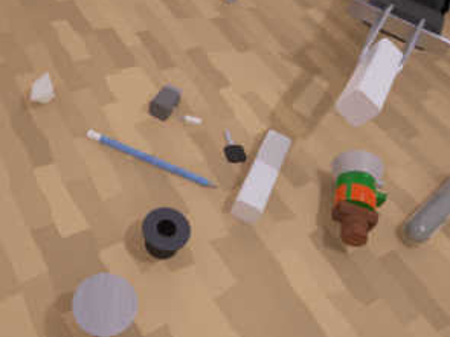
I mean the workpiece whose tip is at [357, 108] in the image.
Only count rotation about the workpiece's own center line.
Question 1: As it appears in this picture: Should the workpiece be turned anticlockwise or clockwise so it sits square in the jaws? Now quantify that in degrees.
19.1° anticlockwise
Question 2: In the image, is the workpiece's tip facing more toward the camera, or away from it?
toward
